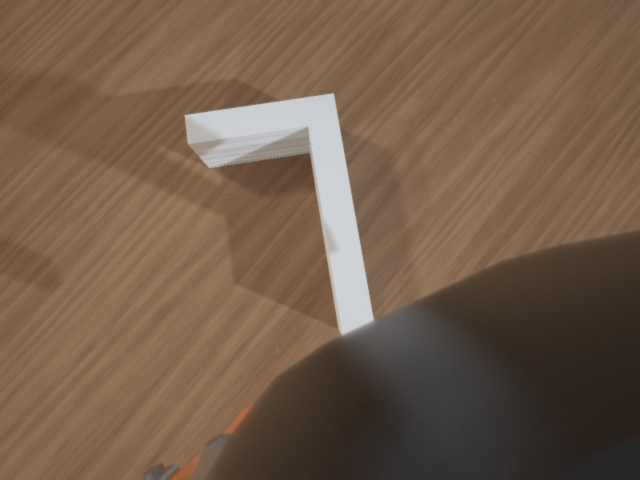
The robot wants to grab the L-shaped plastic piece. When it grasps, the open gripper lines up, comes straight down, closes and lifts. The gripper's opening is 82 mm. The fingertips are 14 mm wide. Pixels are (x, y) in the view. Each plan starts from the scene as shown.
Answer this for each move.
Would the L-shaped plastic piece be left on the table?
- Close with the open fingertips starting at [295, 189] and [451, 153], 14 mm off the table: No.
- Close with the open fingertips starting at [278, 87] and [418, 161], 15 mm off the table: Yes.
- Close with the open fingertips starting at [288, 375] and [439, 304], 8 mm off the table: Yes.
